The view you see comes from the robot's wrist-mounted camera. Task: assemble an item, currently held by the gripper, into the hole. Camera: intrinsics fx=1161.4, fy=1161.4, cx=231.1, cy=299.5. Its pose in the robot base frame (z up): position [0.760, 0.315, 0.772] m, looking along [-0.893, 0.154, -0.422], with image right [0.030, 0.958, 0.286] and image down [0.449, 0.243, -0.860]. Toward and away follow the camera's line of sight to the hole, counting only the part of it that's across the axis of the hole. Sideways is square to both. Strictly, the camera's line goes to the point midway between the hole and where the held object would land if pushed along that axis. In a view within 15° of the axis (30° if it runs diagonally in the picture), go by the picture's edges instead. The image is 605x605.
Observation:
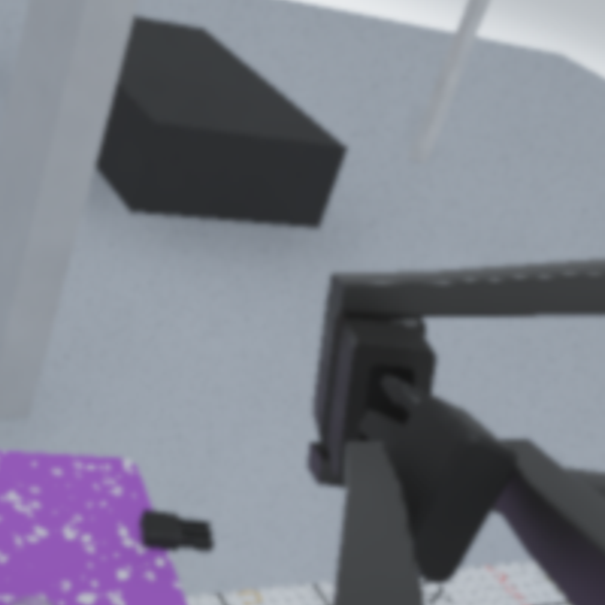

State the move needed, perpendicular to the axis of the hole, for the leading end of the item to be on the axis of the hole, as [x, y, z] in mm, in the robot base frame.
[0.3, 2.2, -0.4]

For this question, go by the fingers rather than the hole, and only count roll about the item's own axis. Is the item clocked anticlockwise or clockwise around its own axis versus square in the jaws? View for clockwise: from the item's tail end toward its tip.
Clockwise

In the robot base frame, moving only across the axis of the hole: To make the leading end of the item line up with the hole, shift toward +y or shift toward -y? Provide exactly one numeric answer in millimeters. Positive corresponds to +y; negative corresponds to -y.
2.2

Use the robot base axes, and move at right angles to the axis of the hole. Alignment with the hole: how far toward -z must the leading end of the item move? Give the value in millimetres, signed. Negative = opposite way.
0.4
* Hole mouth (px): [386, 418]

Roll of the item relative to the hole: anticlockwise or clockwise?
Clockwise
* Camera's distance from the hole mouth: 21.2 cm

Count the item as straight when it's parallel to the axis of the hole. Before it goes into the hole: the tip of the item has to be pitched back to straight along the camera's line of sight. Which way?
Away from the lens

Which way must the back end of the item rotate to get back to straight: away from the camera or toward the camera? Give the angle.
Toward the camera, 5°

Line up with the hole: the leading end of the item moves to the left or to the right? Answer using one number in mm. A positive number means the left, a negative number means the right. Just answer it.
-1.5

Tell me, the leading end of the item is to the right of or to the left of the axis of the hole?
Left
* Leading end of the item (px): [379, 425]

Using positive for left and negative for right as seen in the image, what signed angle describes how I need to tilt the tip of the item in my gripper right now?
-9°
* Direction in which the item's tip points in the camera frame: [-0.17, -0.22, 0.96]

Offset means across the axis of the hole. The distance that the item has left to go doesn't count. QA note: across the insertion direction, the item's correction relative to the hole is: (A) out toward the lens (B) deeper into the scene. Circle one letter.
B

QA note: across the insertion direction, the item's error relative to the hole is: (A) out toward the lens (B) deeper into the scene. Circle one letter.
A
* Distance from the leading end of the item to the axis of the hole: 2.3 mm
